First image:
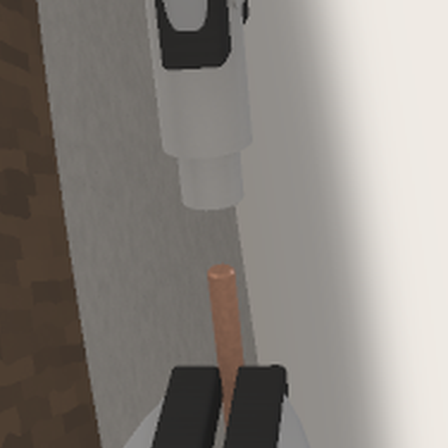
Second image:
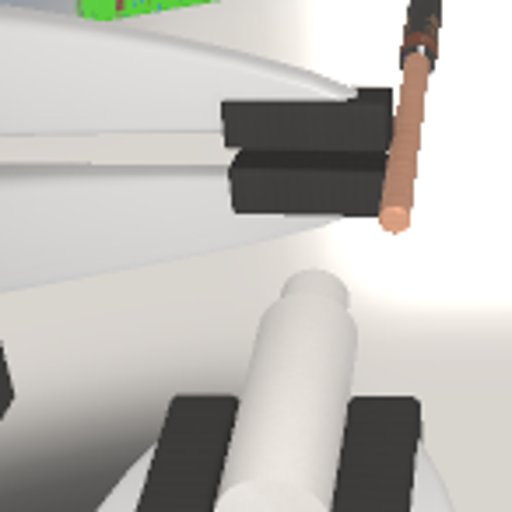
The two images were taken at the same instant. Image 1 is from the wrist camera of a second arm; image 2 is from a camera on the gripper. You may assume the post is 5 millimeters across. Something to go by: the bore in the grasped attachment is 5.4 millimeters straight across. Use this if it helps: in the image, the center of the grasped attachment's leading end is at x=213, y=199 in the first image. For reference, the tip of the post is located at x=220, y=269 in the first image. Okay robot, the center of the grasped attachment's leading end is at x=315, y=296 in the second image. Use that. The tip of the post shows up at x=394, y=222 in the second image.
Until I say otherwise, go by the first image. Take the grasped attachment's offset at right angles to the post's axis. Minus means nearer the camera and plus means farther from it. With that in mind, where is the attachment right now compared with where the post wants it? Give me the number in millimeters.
-10 mm
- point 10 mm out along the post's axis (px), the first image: x=215, y=218
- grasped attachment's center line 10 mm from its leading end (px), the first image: x=207, y=140
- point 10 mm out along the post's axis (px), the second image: x=389, y=256
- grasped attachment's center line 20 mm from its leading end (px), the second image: x=299, y=380
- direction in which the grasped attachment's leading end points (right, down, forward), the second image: [0.09, -0.67, 0.74]
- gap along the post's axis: 0.018 m
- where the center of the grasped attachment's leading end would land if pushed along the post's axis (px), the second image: x=329, y=232
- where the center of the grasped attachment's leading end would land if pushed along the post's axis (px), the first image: x=223, y=297
